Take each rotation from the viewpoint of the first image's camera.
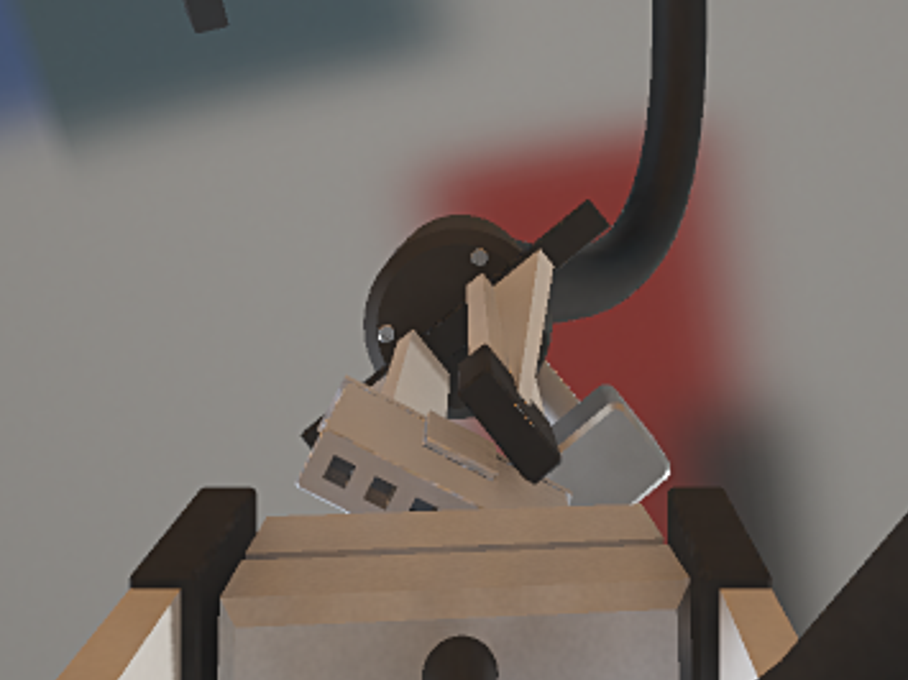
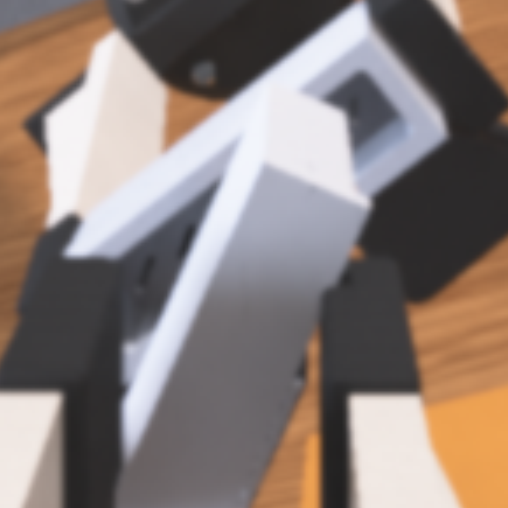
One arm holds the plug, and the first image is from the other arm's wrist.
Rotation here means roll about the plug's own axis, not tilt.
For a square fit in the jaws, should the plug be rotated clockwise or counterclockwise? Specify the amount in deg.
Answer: 24° clockwise
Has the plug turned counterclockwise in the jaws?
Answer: Yes
